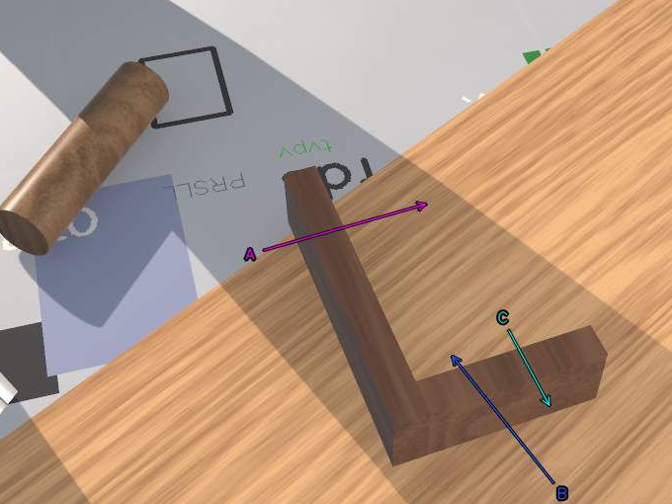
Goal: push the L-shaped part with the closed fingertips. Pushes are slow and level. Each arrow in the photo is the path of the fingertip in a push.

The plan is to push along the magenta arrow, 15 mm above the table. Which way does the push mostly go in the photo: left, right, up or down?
right

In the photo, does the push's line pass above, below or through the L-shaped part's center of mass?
Above it

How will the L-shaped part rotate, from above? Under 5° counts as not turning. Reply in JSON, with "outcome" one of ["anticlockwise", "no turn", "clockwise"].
{"outcome": "clockwise"}
